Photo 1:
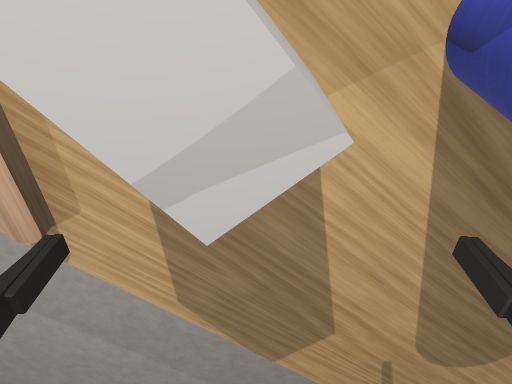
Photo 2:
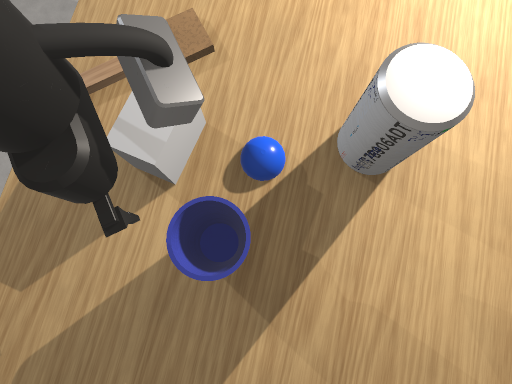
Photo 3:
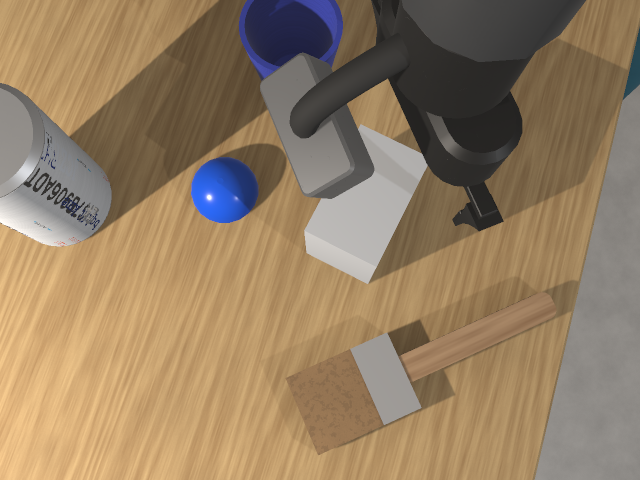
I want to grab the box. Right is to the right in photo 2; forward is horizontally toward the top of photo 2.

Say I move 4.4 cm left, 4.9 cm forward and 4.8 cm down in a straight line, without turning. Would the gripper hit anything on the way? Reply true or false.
false
